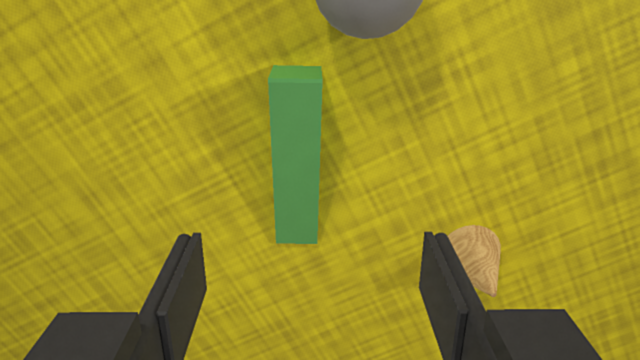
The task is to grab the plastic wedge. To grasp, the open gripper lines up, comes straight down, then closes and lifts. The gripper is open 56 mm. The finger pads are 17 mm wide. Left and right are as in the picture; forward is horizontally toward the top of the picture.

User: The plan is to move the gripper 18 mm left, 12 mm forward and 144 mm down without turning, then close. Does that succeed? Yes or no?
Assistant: Yes

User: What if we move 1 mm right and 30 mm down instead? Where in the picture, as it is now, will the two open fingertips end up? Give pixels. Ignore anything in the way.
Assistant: (226, 208) and (404, 207)

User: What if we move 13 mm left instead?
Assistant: (152, 261) and (369, 260)

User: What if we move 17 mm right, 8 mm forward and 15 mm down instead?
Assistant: (272, 204) and (470, 203)

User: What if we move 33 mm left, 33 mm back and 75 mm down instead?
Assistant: (170, 231) and (301, 230)

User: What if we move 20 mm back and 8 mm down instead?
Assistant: (216, 305) and (409, 304)

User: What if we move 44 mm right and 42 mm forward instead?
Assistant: (380, 99) and (627, 99)

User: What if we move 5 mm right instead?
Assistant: (224, 261) and (440, 260)

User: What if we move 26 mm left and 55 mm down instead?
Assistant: (164, 177) and (318, 177)
